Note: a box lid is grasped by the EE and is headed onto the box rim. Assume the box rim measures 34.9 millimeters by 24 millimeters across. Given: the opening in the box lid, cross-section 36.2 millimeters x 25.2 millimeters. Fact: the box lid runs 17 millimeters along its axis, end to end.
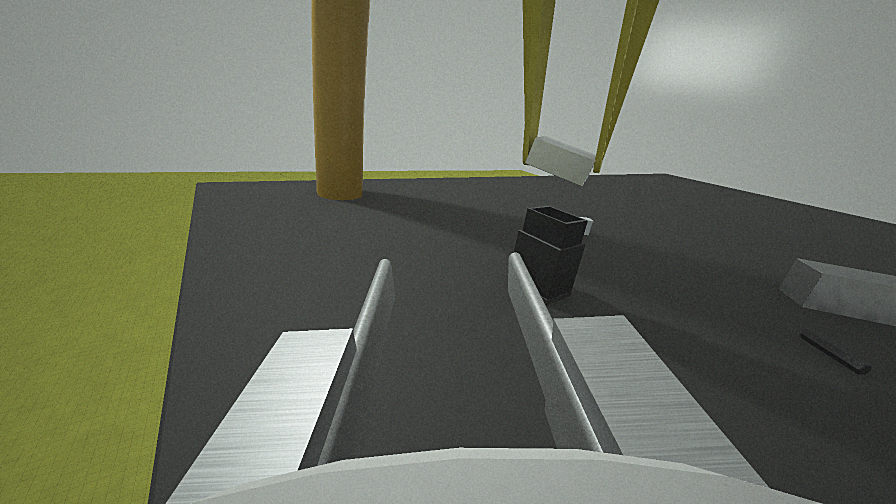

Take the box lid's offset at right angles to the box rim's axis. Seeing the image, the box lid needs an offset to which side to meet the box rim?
The right

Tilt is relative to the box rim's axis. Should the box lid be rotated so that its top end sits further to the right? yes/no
no

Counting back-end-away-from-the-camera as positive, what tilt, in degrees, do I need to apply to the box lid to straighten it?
3 degrees

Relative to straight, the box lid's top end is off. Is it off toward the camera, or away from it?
toward

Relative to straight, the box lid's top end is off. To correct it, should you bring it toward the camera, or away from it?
away
